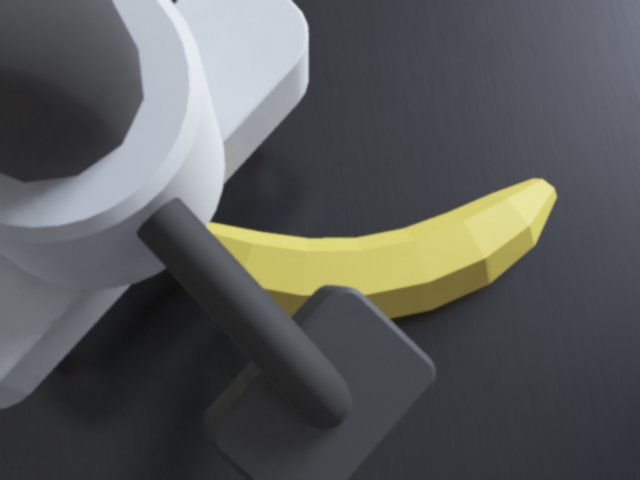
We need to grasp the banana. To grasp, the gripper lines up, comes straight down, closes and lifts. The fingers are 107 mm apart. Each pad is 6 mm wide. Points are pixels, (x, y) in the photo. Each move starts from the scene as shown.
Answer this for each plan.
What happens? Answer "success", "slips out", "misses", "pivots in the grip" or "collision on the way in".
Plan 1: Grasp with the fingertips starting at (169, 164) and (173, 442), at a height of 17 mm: slips out
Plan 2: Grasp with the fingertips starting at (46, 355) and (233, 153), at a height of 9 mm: slips out
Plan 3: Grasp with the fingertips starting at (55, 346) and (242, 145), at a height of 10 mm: slips out
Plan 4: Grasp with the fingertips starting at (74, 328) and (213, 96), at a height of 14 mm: misses
